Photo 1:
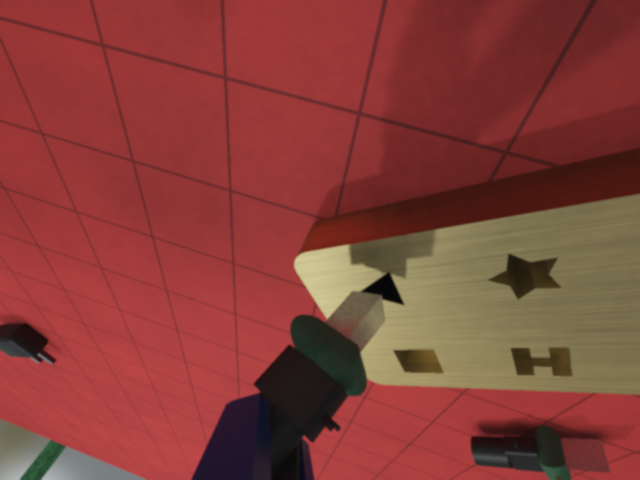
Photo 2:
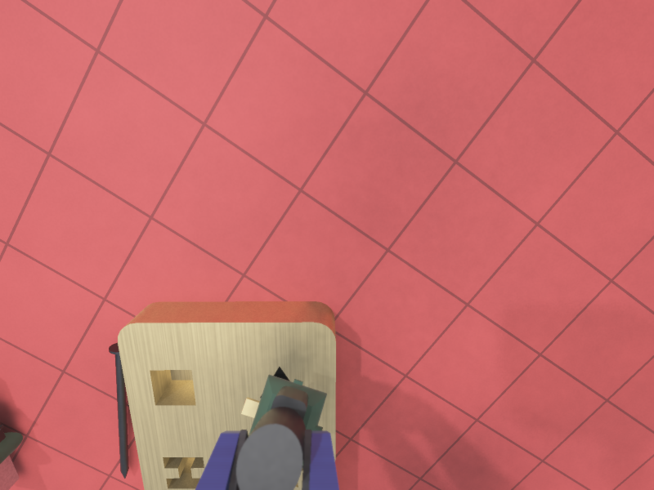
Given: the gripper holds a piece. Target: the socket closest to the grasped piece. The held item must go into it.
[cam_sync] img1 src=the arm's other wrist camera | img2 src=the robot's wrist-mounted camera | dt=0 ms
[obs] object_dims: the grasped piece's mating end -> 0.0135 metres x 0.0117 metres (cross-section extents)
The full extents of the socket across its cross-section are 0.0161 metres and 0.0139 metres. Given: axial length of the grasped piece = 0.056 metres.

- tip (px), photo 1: (373, 301)
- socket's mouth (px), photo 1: (383, 290)
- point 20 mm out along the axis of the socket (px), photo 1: (373, 342)
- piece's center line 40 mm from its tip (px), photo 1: (280, 414)
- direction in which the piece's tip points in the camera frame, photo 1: [0.65, -0.64, 0.41]
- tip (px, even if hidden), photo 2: (292, 405)
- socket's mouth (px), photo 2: (280, 387)
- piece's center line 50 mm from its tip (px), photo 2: (273, 454)
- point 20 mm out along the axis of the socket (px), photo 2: (273, 426)
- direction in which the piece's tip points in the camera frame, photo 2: [-0.01, 0.19, 0.98]
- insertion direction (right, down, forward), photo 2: [-0.01, -0.28, 0.96]
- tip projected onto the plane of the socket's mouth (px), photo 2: (294, 387)
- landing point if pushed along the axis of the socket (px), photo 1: (378, 279)
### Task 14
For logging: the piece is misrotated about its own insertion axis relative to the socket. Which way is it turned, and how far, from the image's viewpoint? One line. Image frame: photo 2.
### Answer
clockwise 18 degrees
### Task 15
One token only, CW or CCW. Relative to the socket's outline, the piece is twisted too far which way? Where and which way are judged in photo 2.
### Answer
CW
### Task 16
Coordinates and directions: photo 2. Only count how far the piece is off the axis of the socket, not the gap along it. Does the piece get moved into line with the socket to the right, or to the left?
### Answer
left
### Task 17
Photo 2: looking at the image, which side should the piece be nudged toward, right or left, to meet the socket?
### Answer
left
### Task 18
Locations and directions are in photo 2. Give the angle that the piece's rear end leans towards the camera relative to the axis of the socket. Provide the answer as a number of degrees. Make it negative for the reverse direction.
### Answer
27
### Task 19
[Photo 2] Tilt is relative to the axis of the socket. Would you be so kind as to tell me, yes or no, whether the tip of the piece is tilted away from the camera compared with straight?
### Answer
Yes
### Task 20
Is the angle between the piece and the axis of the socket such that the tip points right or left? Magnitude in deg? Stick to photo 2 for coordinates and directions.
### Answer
right, 4°
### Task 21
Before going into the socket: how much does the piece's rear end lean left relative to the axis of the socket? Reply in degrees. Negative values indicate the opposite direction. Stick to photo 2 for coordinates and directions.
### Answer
4
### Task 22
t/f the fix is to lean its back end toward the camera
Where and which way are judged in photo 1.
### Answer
true
